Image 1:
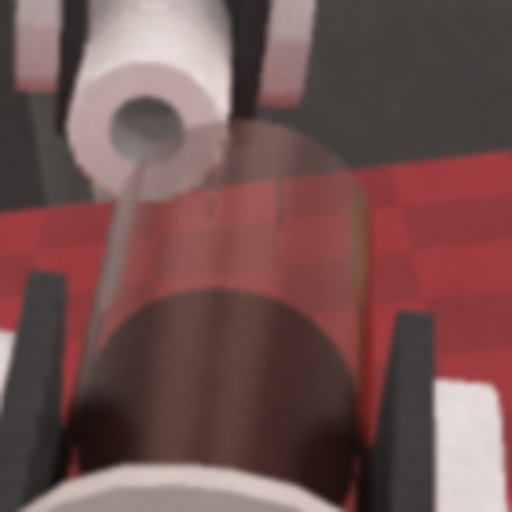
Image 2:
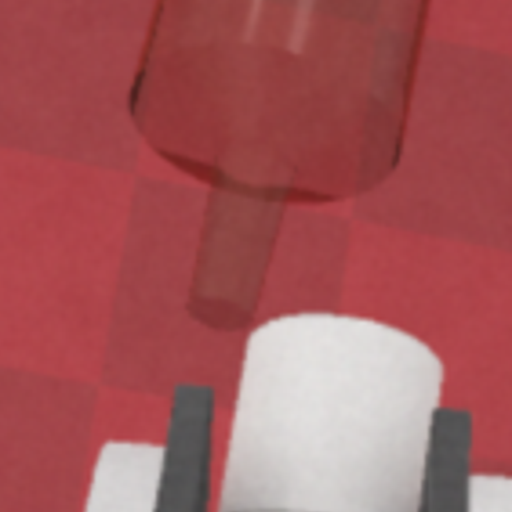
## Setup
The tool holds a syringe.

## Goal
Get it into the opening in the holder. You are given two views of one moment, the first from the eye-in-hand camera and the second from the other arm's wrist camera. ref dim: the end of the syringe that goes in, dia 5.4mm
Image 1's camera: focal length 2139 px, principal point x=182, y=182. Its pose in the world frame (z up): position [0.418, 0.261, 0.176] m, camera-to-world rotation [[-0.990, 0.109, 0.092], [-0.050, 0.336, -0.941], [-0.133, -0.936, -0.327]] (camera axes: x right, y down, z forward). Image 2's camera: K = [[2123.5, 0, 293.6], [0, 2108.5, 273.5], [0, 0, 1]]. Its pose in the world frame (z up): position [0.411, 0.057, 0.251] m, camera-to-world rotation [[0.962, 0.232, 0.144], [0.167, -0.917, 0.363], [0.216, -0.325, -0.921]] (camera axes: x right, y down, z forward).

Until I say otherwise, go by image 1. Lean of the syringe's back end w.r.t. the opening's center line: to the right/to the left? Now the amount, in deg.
left, 2°
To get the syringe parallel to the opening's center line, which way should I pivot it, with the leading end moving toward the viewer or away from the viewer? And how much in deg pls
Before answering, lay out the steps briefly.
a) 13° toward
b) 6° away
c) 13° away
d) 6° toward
Leading end at x=253, y=143
30 mm back along its center line: x=228, y=350
If it were straight, that would be at x=247, y=311
The difference has a component of 42.5 px away from the viewer
At about 13.81 px/mm, that's 42.5 / 13.81 = 3.1 mm
Its back end leans asin(3.1 / 30) = 6° that way, so its leading end points toward the viewer
Answer: b
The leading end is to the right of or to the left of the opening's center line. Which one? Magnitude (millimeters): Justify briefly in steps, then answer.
Leading end at x=253, y=143, opening at x=146, y=131
Gap along the axis ≈ 1.3 mm
Pushed straight in, it lands at x=253, y=138
Its miss has a component of 106.9 px to the right
Scale that way ≈ 12.76 px/mm
Offset = 106.9 / 12.76 = 8.4 mm
Answer: right, 8.4 mm
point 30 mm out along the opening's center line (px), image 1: x=119, y=294
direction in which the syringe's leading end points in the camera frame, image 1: [0.08, -0.47, 0.88]
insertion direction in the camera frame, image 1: [0.04, -0.38, 0.92]
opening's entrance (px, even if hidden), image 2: x=345, y=353
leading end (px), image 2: x=220, y=314
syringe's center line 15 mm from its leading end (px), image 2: x=265, y=125
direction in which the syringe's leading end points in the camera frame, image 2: [-0.19, 0.85, -0.49]
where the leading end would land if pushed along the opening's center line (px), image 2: x=216, y=332
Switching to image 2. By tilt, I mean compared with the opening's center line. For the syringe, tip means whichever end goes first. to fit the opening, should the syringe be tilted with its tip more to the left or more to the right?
right
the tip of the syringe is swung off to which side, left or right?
left
